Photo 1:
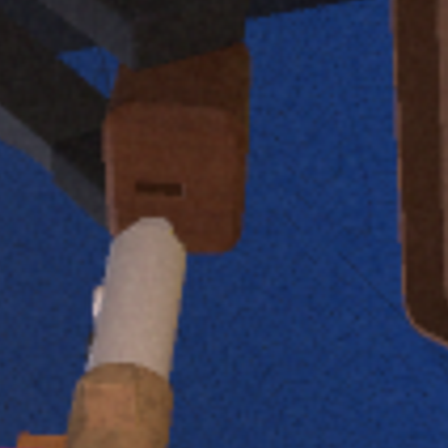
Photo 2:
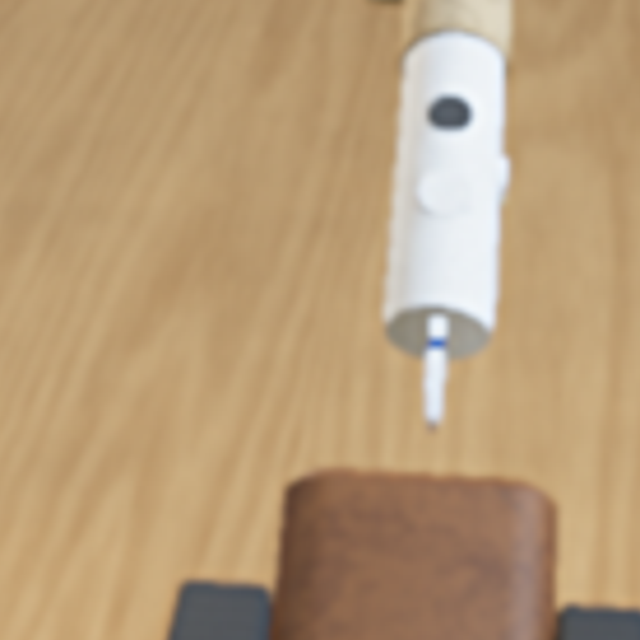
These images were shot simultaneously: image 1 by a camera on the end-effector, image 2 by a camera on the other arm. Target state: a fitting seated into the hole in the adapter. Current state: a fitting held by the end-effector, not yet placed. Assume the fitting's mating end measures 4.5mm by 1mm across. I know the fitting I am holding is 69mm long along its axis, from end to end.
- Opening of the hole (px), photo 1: [159, 189]
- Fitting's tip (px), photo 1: [154, 219]
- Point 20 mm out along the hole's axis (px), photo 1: [142, 287]
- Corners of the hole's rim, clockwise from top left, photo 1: [137, 182], [180, 184], [181, 197], [137, 194]
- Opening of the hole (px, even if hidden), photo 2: [426, 506]
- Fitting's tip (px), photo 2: [431, 425]
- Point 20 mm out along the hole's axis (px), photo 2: [441, 266]
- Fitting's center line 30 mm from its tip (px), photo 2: [452, 86]
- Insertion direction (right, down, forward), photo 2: [-0.06, 0.91, -0.42]
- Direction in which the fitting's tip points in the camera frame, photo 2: [-0.06, 0.91, -0.42]
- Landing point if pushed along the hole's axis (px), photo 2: [426, 506]
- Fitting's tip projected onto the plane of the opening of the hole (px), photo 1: [159, 189]
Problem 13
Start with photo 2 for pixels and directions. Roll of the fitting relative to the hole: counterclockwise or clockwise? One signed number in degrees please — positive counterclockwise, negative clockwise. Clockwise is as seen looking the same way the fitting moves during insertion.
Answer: 0
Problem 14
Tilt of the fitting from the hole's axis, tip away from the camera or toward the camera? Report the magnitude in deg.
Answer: 0°
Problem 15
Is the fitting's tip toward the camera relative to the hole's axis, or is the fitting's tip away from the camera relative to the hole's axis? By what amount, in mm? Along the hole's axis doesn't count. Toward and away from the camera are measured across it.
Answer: 0 mm
